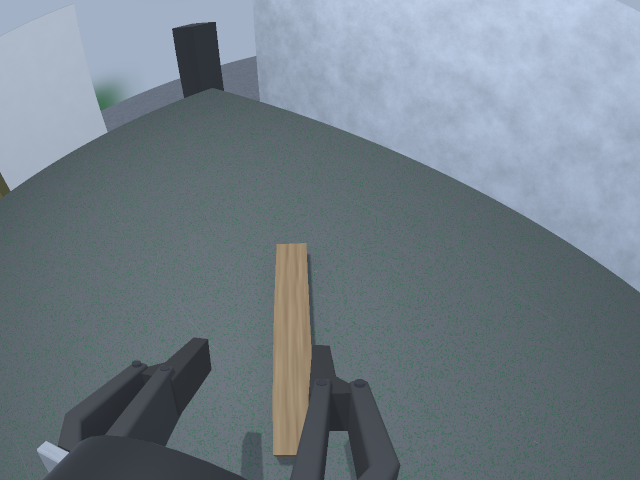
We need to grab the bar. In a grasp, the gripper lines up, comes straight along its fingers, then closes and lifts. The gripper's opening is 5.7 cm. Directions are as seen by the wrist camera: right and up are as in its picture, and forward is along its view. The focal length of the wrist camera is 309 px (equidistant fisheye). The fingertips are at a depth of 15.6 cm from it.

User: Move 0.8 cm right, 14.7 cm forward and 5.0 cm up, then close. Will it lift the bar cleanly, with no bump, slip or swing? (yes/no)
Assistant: yes

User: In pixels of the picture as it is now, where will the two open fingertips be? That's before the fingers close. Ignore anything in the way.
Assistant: [266, 254] and [323, 255]

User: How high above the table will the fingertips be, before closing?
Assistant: 1.6 cm
